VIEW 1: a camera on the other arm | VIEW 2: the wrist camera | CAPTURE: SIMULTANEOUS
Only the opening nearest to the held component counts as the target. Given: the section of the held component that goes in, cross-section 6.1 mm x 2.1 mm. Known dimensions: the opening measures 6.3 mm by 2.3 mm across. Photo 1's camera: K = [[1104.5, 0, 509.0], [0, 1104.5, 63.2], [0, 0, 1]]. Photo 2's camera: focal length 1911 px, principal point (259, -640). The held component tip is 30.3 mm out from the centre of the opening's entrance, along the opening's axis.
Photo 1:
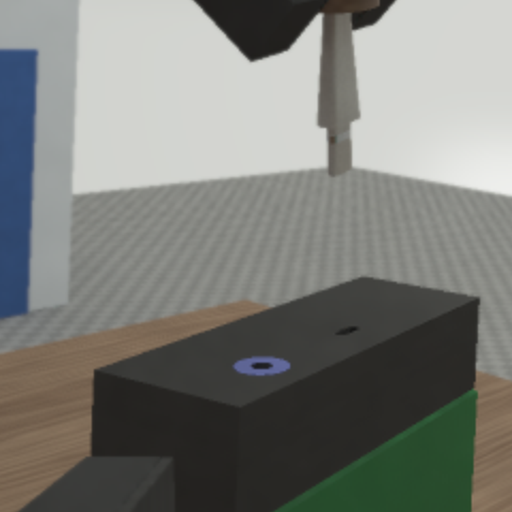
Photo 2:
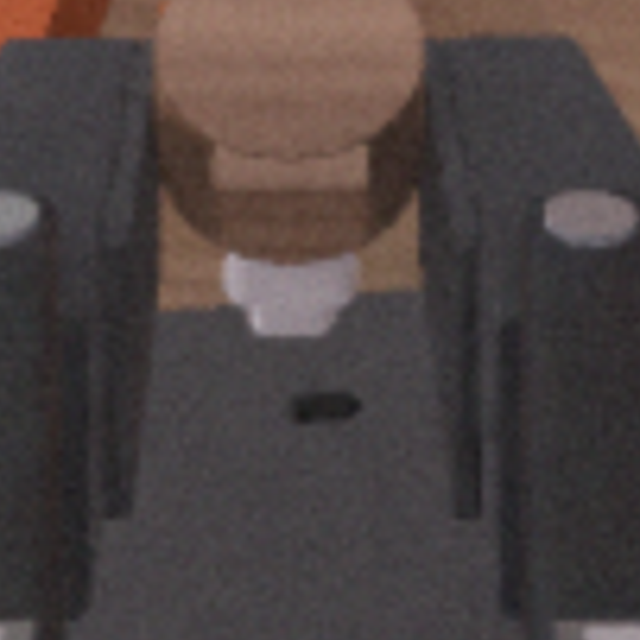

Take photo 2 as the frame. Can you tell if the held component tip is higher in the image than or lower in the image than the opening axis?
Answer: Lower

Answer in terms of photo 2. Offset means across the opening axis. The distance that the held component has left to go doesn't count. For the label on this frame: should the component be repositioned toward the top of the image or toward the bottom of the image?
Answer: Top

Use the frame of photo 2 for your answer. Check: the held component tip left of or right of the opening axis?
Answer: Right

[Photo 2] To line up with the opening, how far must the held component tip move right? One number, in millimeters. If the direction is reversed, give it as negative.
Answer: -2.9

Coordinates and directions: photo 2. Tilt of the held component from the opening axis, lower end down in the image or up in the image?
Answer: Down
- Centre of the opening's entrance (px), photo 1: (347, 330)
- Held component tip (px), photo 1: (339, 171)
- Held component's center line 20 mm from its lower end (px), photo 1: (337, 67)
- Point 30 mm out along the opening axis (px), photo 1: (355, 172)
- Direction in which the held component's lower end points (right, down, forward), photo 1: [-0.02, 0.97, 0.24]
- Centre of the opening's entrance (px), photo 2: (324, 406)
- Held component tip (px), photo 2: (291, 321)
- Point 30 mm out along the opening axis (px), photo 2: (255, 305)
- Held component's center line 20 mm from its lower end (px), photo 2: (290, 218)
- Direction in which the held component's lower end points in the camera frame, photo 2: [0.01, 0.71, 0.70]
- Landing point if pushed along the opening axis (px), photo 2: (357, 423)
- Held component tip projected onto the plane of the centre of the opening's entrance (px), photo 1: (331, 332)
